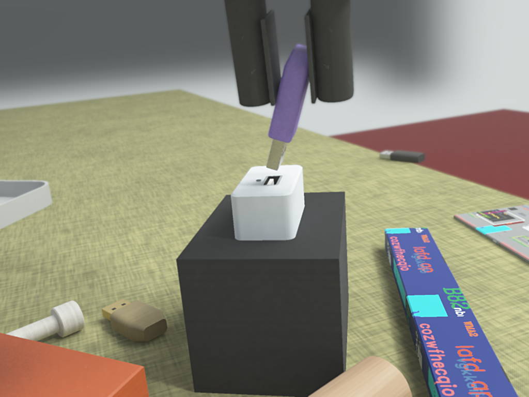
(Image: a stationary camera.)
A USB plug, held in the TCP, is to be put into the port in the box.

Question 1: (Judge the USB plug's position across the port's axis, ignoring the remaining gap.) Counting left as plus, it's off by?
-1.5 mm
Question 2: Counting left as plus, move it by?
1.5 mm
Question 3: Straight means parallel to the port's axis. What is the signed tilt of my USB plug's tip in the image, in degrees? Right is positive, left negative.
-16.7°
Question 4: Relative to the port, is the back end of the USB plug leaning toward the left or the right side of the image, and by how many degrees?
Toward the right side, 16.7 degrees
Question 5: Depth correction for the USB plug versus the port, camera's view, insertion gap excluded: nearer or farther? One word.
farther
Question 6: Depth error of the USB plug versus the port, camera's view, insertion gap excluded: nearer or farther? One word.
nearer
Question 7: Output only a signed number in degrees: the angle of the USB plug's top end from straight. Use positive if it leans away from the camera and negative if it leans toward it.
-11.1
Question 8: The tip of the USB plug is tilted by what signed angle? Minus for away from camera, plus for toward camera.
-11.1°
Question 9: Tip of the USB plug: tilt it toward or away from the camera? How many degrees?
Toward, 11.1°
